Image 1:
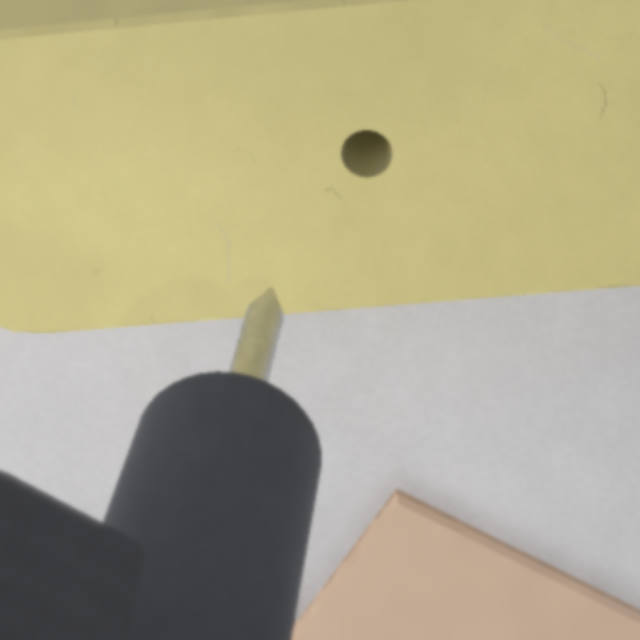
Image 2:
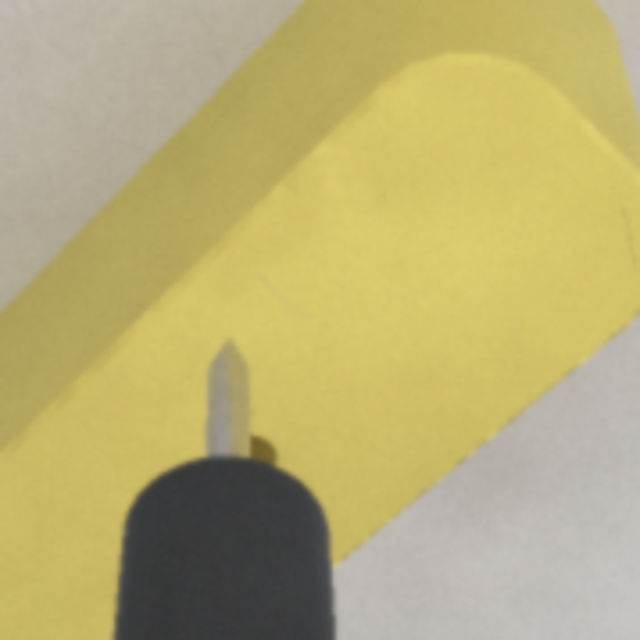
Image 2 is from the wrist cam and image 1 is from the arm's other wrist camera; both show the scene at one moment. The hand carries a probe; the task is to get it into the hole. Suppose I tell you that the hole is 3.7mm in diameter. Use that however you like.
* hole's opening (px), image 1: (366,153)
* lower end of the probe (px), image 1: (271,289)
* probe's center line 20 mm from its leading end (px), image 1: (233,433)
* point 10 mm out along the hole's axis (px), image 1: (363,216)
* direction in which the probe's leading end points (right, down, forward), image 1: [0.09, -0.51, 0.86]
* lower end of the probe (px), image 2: (229,340)
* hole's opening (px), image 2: (251,456)
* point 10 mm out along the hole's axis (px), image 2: (242,541)
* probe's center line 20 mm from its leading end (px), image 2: (227,517)
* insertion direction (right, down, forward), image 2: [-0.03, -0.60, 0.80]
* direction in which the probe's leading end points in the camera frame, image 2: [-0.09, -0.60, 0.80]
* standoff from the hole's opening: 0.32 cm
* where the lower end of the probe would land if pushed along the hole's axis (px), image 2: (232,315)
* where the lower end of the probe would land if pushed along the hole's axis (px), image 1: (274,268)
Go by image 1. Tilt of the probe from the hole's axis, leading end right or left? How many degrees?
3.2° right
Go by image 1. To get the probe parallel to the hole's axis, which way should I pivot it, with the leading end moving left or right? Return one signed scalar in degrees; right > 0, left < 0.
-3.2
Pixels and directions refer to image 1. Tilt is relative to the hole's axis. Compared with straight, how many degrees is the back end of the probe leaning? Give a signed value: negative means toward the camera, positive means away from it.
-1.6°
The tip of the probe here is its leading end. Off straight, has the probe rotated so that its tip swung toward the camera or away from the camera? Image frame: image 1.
Away from the camera
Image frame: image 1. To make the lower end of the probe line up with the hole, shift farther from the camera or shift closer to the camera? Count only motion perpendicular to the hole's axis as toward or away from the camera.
closer
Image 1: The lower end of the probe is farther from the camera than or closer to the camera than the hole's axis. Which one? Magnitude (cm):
1.00 cm farther
